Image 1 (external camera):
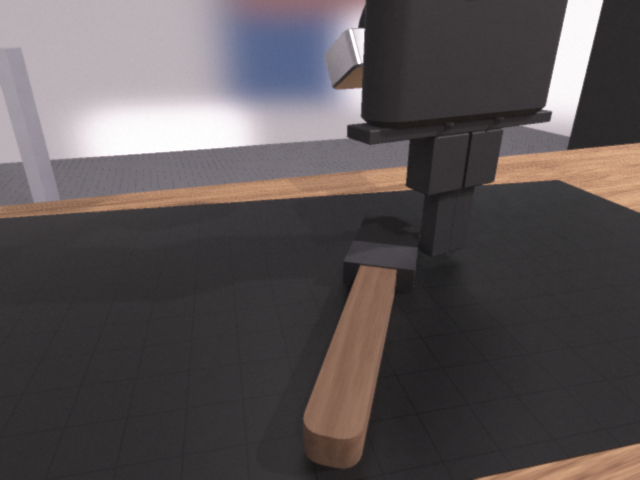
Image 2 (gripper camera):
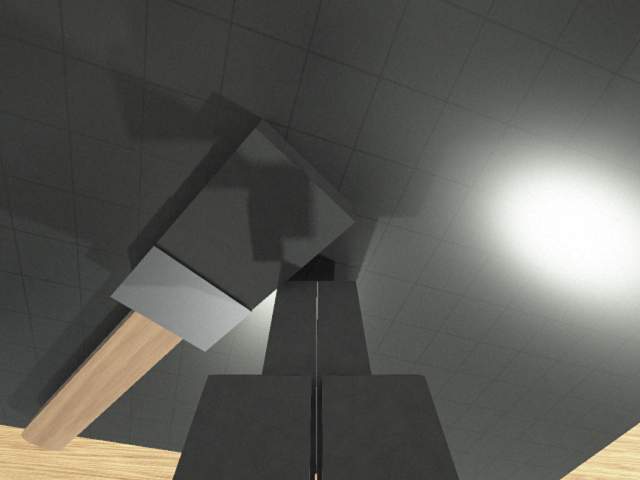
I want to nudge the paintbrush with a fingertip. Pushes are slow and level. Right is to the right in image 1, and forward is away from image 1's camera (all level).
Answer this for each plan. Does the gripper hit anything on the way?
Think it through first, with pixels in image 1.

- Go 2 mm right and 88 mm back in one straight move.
Path of the gripper's tip: (441, 250) to (504, 350)
Height above the table: 5 mm to 5 mm
Nothing is in the way.
Answer: No
